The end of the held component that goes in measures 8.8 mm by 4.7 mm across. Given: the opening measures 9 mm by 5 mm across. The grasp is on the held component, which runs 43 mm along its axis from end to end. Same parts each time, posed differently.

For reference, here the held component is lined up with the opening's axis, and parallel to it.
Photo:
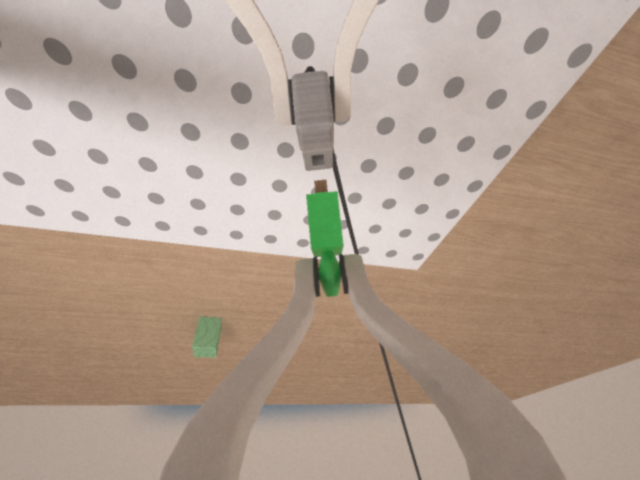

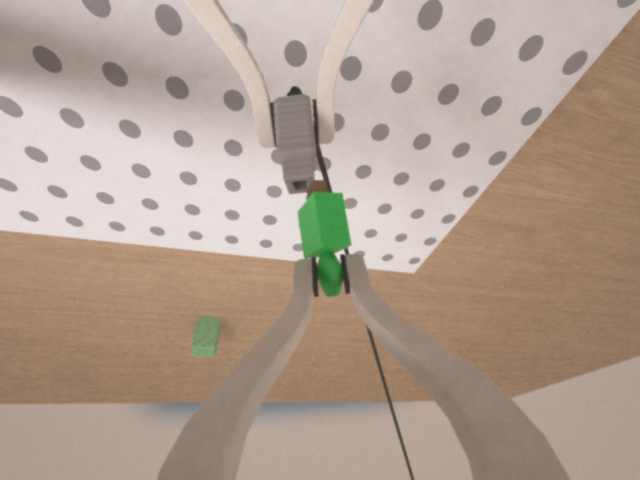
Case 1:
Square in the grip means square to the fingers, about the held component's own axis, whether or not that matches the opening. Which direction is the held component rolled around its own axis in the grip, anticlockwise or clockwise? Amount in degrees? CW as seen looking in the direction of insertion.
24° clockwise
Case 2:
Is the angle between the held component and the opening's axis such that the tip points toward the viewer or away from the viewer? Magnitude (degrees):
0°
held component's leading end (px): [315, 184]

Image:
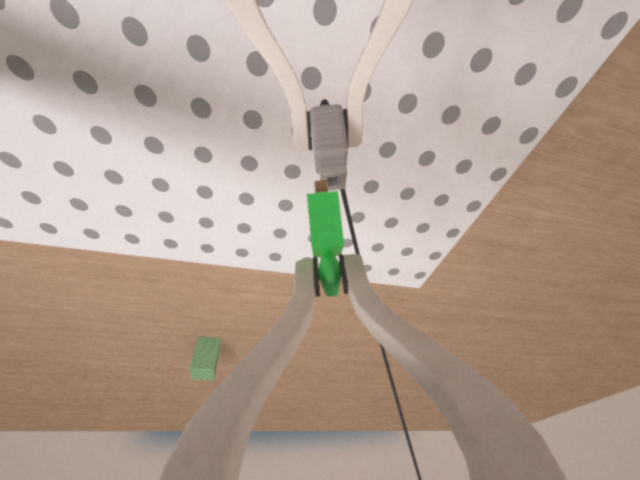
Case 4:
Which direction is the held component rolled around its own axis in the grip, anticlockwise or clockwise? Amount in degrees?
2° clockwise
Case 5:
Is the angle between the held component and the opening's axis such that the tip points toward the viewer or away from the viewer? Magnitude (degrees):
3° toward
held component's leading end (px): [320, 185]

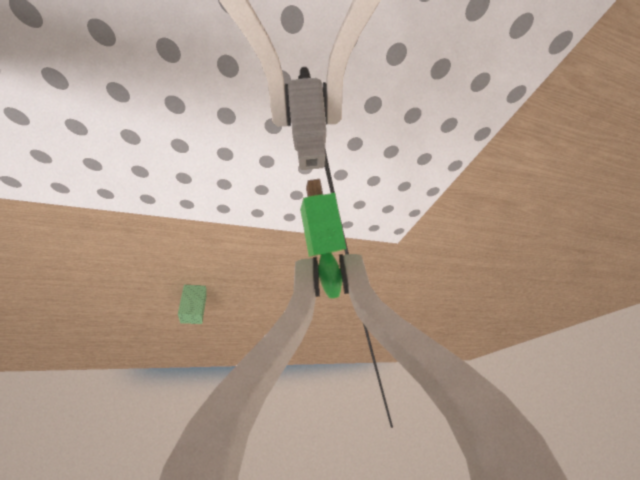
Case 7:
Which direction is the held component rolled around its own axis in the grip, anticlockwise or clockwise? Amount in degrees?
9° clockwise
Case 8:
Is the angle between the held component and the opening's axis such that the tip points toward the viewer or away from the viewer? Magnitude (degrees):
1° toward
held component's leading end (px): [312, 182]

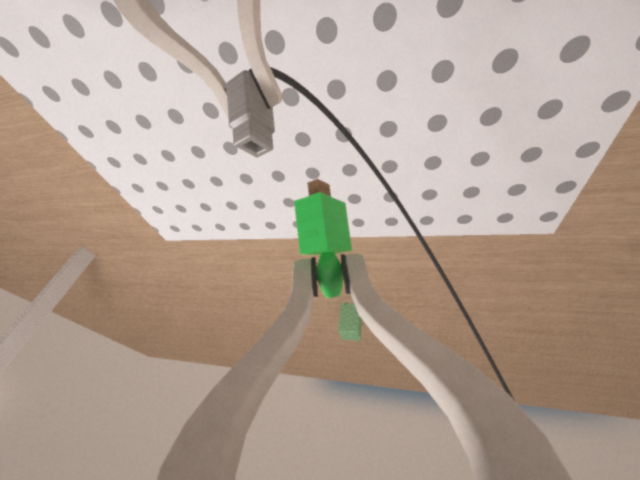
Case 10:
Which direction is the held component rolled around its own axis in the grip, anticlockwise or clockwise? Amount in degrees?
29° anticlockwise
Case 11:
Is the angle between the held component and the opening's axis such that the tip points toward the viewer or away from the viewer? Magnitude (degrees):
5° toward
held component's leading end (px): [318, 183]

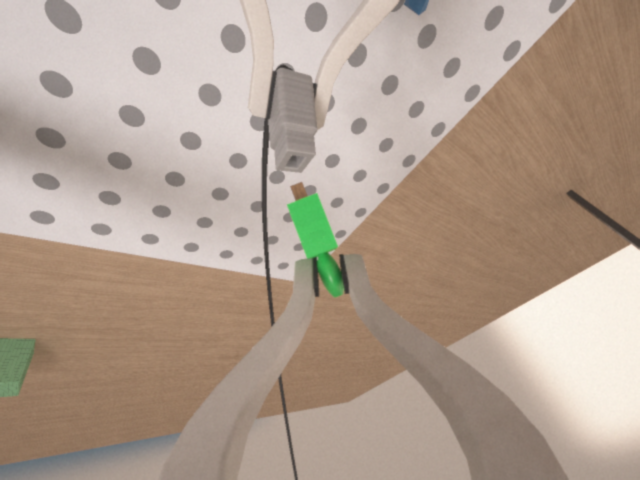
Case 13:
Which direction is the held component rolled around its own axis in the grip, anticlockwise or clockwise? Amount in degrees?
1° clockwise
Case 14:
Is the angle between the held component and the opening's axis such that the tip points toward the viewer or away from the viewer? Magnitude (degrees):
6° toward
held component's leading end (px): [297, 187]

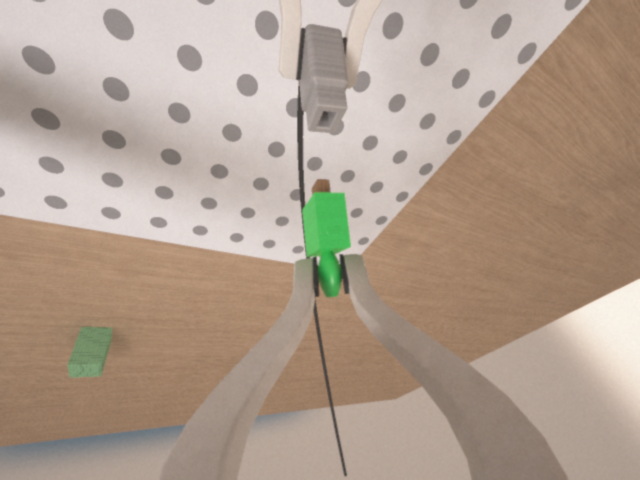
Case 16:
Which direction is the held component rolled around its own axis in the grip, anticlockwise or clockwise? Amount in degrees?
17° clockwise
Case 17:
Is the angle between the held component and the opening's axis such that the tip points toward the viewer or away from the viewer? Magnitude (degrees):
2° toward
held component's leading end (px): [320, 183]

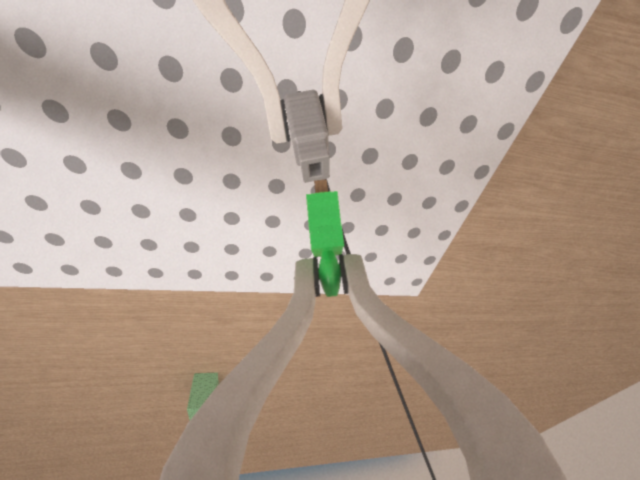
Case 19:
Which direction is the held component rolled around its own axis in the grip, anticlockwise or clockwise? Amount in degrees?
0°
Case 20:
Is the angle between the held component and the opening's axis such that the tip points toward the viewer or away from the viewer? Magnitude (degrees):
8° toward
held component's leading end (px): [320, 184]
